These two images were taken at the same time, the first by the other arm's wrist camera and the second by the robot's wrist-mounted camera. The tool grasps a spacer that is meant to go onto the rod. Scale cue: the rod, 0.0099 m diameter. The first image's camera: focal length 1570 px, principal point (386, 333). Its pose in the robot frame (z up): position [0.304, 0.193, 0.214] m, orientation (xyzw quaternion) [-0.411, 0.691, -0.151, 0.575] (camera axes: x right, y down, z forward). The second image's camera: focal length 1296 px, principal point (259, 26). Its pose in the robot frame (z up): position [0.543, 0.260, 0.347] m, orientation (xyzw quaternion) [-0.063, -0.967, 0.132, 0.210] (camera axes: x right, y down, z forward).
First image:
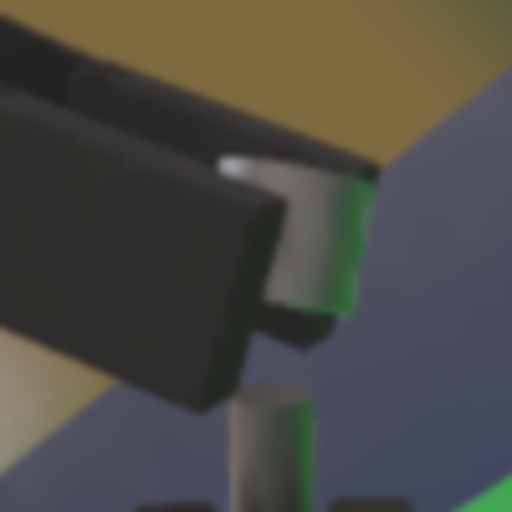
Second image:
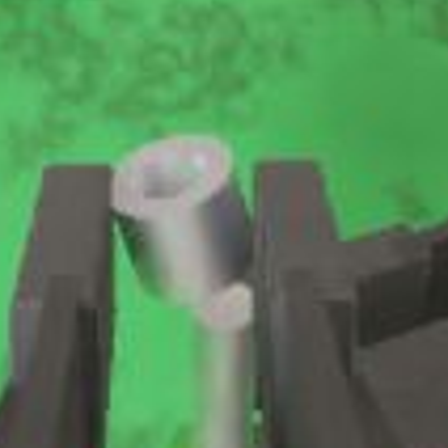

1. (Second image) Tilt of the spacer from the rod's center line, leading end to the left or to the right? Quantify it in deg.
Right, 15°

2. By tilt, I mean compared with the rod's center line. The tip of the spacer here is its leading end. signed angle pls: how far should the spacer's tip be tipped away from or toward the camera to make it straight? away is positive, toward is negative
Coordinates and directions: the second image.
+5°

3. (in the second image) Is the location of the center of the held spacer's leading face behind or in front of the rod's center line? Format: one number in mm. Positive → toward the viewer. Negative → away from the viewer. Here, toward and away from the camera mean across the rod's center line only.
0.9

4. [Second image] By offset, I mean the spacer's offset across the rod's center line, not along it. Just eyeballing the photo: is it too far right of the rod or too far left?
It's too far left.

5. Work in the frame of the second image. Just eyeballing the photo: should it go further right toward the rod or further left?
It should go further right.
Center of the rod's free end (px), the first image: (270, 394)
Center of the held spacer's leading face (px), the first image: (276, 302)
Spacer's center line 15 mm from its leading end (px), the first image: (297, 175)
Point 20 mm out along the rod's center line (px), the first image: (267, 224)
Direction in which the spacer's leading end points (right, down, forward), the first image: [-0.17, 0.99, 0.03]
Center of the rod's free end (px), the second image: (224, 305)
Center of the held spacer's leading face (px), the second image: (197, 260)
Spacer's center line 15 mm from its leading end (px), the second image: (169, 177)
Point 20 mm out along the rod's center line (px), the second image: (225, 203)
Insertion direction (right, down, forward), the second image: [-0.02, 0.83, 0.56]
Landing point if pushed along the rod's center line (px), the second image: (197, 309)
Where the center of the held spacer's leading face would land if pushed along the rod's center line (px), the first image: (278, 385)

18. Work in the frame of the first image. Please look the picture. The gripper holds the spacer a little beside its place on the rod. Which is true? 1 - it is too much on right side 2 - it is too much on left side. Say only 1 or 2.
1

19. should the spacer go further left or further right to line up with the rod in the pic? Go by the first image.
further left
